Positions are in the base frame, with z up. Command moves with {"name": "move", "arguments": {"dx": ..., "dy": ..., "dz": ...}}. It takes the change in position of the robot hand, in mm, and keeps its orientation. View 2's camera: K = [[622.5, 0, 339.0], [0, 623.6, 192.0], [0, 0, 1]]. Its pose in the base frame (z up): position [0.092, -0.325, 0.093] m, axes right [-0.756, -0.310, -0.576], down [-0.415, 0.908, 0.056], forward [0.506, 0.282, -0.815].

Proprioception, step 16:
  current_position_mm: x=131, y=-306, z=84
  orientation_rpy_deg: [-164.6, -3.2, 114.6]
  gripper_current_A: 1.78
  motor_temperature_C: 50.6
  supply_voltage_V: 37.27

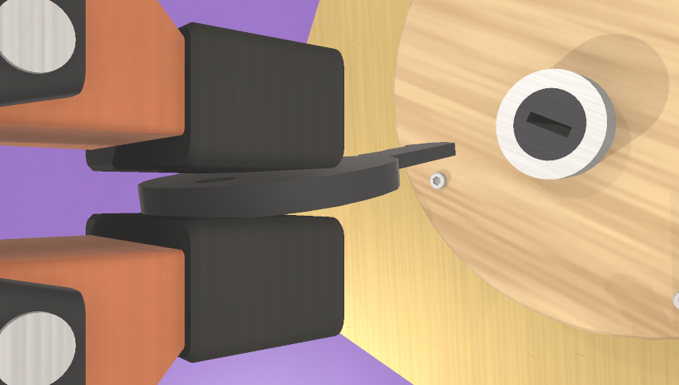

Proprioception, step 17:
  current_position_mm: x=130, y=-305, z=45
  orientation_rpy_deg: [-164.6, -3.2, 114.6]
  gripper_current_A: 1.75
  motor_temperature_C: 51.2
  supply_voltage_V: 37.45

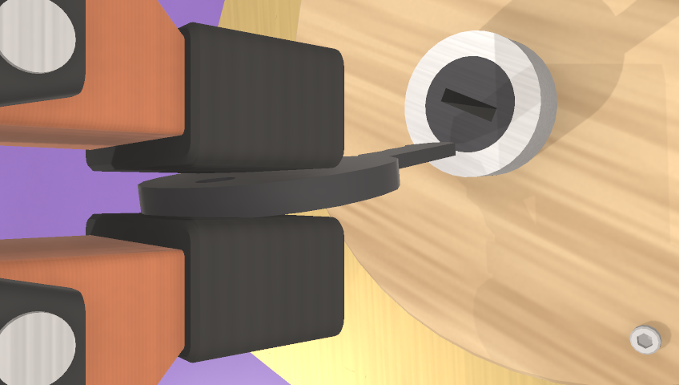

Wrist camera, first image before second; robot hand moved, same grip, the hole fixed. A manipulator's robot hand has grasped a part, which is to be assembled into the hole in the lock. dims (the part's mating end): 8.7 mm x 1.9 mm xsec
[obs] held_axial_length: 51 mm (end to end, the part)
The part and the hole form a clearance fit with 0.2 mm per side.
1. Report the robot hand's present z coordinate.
45 mm

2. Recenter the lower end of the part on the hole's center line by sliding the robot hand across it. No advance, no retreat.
{"name": "move", "arguments": {"dx": -1, "dy": -8, "dz": 0}}

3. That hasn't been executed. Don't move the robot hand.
{"name": "move", "arguments": {"dx": 0, "dy": 0, "dz": 0}}
